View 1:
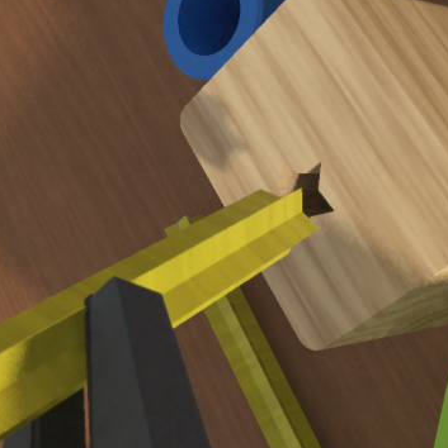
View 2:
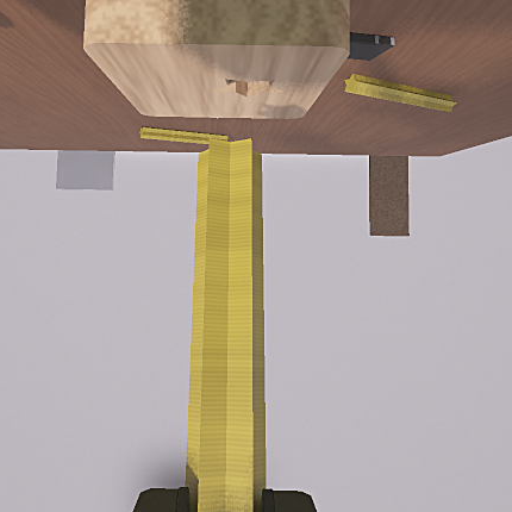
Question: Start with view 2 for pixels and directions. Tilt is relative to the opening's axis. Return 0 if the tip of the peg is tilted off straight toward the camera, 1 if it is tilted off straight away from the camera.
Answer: 1

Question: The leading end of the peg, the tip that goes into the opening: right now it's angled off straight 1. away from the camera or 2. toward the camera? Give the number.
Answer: 1

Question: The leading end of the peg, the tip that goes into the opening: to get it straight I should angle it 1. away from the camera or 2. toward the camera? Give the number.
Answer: 2

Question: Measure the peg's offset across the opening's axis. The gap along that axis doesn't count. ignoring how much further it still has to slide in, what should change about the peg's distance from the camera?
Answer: make it farther

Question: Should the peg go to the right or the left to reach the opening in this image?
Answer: The right

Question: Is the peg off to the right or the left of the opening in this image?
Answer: The left
